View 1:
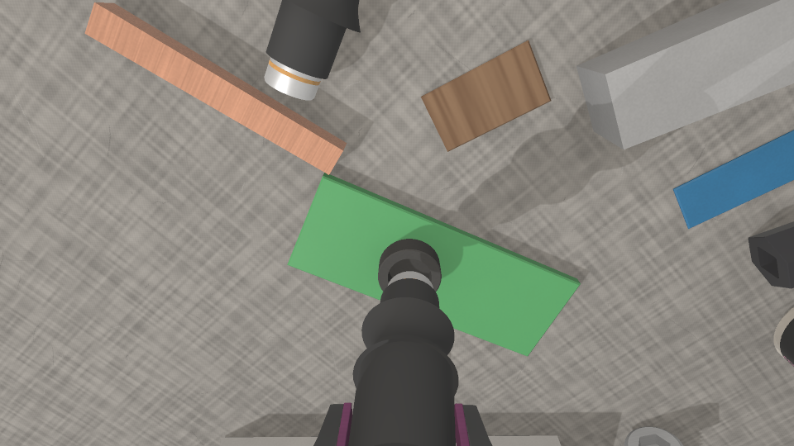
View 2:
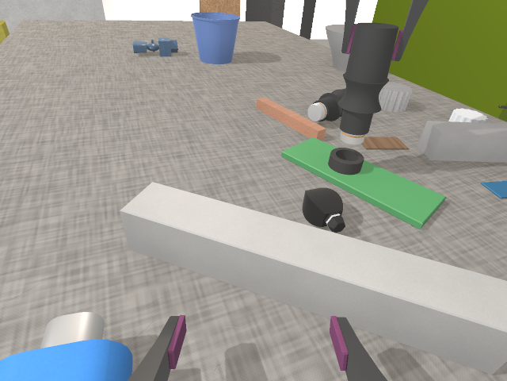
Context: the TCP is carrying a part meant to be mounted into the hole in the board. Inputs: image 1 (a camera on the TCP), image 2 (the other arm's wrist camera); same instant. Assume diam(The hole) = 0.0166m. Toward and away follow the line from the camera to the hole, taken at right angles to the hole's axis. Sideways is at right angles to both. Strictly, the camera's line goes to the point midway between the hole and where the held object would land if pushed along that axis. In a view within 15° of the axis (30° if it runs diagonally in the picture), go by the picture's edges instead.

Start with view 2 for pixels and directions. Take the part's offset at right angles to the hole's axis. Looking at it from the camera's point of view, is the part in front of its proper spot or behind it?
behind
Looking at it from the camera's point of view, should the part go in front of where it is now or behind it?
front
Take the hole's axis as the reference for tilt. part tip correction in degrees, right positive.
-2
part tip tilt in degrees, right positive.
2
